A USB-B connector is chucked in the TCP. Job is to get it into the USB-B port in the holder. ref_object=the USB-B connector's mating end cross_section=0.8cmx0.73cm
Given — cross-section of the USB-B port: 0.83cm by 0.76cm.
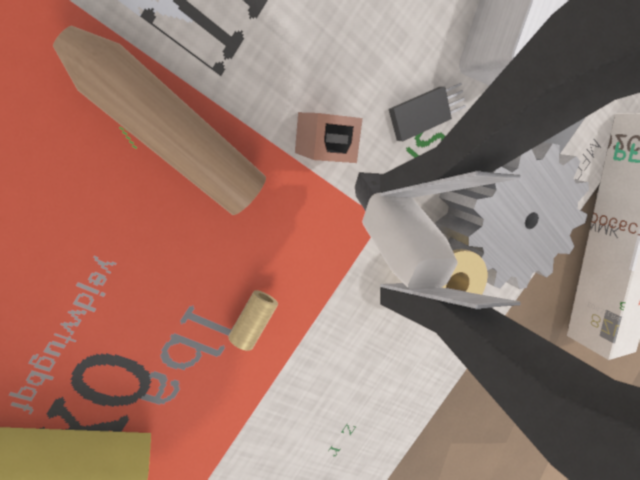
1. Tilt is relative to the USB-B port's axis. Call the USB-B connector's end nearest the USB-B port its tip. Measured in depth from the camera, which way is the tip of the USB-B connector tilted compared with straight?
Toward the camera

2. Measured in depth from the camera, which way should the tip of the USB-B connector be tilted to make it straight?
Away from the camera

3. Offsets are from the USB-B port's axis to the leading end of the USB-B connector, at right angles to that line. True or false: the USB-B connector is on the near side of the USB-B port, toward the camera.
False

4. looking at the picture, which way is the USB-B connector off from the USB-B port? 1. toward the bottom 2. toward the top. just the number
1

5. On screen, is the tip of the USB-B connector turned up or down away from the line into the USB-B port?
up

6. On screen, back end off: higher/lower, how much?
Lower, 20°
